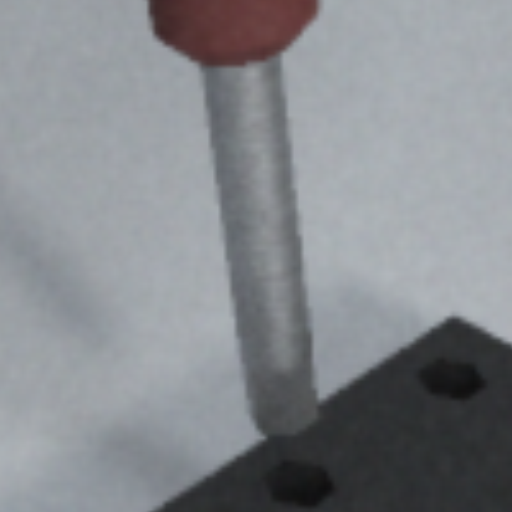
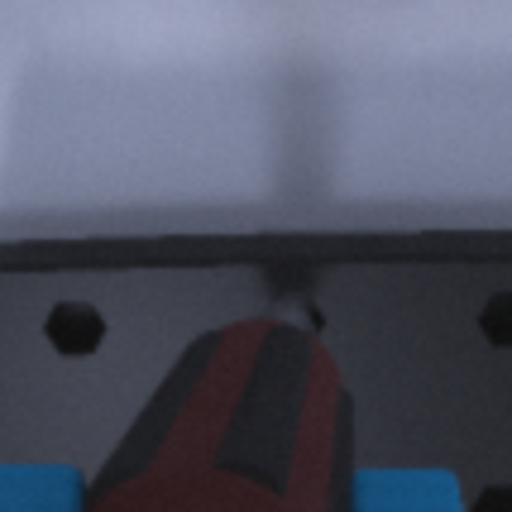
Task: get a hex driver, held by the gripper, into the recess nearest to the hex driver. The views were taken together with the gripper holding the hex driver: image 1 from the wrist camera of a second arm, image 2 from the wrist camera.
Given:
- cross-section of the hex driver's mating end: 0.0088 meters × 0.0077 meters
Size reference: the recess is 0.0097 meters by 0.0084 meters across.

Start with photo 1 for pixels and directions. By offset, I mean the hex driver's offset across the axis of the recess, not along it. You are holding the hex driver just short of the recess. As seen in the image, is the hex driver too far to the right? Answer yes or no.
No

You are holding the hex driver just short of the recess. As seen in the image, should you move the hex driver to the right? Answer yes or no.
Yes

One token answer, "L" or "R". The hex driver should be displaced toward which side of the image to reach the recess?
R

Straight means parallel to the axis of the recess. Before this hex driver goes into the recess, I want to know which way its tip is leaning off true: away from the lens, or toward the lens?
Toward the lens

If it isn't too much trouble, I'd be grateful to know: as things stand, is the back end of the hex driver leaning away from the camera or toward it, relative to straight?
Away

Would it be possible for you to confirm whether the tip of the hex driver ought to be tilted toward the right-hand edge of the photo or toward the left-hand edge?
It ought to be tilted toward the left-hand edge.
